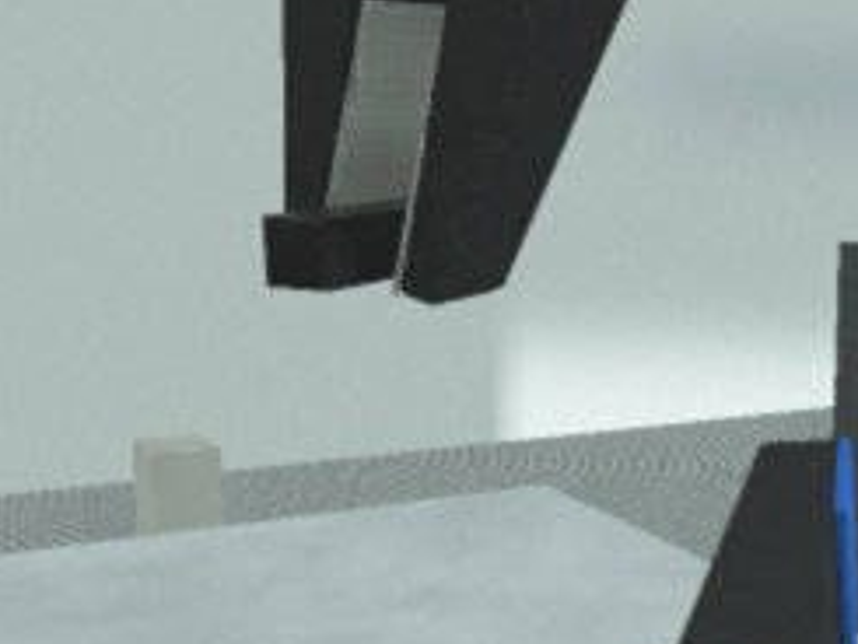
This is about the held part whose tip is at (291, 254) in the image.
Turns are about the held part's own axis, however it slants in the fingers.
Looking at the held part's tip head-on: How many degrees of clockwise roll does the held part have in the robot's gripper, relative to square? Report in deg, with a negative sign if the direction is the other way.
-16

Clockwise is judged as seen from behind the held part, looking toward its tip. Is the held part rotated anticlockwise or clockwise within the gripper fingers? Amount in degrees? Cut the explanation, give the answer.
16 degrees clockwise

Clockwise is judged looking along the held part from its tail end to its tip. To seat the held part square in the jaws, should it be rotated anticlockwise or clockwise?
Anticlockwise

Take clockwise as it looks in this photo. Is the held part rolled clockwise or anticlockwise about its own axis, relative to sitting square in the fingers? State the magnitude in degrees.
16 degrees anticlockwise

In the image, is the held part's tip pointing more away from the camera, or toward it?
Toward
